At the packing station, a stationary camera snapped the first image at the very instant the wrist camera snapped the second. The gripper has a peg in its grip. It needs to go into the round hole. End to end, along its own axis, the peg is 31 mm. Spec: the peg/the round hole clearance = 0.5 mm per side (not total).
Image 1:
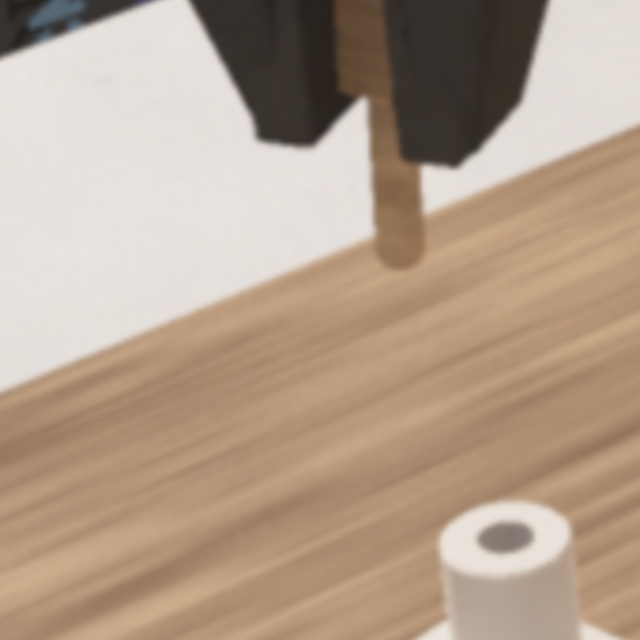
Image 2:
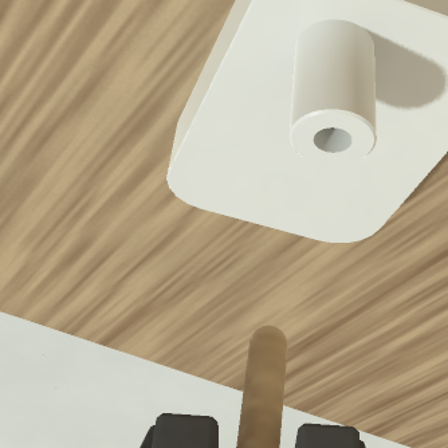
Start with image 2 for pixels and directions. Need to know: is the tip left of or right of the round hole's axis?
left
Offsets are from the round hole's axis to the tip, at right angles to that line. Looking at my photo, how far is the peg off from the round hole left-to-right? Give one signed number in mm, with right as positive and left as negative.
-7 mm
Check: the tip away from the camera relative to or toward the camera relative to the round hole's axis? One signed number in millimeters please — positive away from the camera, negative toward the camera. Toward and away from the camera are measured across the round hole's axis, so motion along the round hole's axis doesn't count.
1
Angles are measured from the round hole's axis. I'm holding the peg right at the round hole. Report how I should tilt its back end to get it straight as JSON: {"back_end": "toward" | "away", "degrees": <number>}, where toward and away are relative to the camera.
{"back_end": "away", "degrees": 9}
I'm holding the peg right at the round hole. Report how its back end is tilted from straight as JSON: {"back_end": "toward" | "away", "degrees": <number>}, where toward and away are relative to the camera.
{"back_end": "toward", "degrees": 9}
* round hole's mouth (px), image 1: (505, 537)
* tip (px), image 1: (401, 269)
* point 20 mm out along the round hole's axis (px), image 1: (487, 365)
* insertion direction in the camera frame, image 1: [0.11, 0.85, 0.52]
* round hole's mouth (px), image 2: (332, 140)
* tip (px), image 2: (270, 329)
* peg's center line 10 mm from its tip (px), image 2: (262, 401)
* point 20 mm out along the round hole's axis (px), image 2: (330, 255)
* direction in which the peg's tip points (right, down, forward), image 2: [0.06, -0.58, 0.81]
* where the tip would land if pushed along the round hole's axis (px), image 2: (283, 142)
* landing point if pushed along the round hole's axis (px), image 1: (432, 533)
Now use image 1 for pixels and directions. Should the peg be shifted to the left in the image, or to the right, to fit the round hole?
It should be shifted to the right.
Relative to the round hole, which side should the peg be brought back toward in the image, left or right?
Right
